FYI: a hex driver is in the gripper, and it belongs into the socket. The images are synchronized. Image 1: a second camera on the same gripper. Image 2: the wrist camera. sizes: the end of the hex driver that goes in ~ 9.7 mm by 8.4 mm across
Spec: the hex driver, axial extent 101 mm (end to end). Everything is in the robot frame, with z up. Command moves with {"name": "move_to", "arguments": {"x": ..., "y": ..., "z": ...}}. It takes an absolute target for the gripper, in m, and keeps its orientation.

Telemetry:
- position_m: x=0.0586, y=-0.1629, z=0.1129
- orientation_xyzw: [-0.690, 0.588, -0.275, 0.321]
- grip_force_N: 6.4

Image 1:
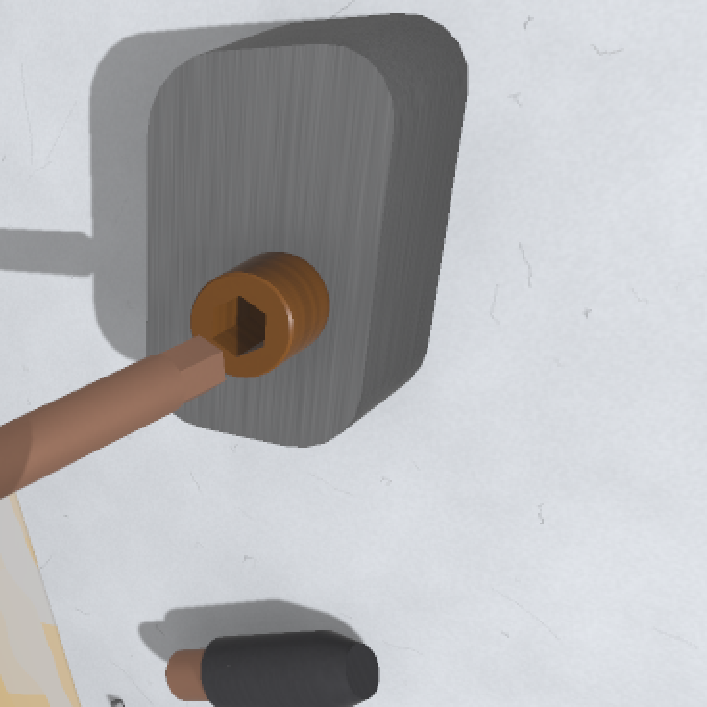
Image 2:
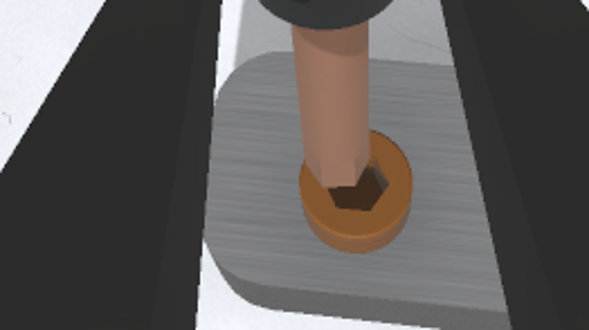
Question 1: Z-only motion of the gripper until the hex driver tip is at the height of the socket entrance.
{"name": "move_to", "arguments": {"x": 0.0586, "y": -0.1629, "z": 0.1034}}
